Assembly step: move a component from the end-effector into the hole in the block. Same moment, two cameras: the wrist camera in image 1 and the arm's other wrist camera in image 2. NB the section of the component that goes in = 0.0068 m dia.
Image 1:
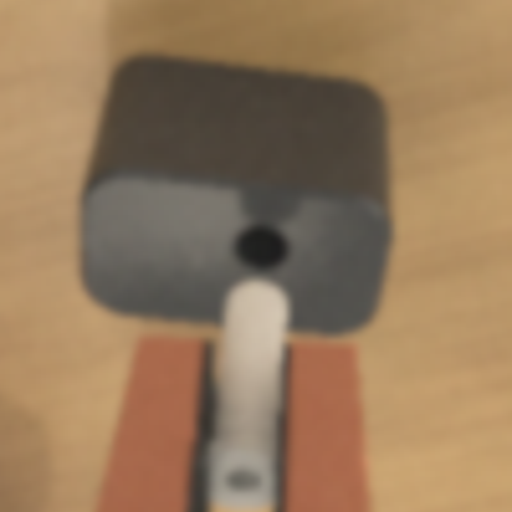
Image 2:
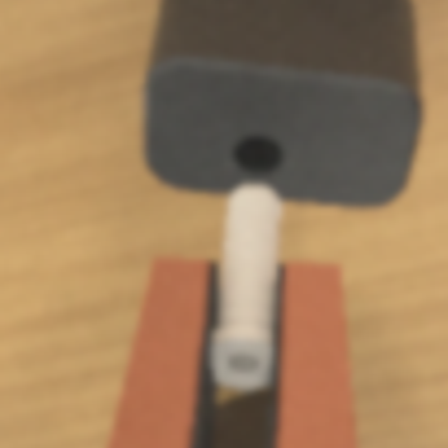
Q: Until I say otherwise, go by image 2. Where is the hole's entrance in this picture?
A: [258, 155]
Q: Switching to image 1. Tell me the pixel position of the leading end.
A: [256, 304]
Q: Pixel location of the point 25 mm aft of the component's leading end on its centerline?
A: [244, 464]
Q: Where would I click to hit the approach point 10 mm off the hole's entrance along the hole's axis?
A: [257, 301]
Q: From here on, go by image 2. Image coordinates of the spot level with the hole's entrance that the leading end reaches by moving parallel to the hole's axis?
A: [258, 154]
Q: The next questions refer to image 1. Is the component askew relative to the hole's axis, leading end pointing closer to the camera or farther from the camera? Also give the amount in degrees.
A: 0°
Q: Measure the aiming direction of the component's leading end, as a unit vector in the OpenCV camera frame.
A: [-0.03, -0.71, 0.70]
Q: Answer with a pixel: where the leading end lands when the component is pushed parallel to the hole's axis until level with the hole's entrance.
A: [261, 249]
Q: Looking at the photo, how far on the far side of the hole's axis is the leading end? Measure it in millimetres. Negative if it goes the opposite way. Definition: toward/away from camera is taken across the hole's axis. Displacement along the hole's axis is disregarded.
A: 0
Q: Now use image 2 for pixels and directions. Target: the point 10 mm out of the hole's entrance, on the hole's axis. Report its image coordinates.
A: [254, 203]
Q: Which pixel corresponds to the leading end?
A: [254, 204]
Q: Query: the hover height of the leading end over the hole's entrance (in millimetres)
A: 10 mm
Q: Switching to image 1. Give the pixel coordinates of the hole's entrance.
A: [261, 248]
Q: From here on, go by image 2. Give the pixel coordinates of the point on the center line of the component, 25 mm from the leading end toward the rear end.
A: [244, 349]
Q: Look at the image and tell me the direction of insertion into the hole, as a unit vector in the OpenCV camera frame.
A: [-0.03, -0.75, 0.66]
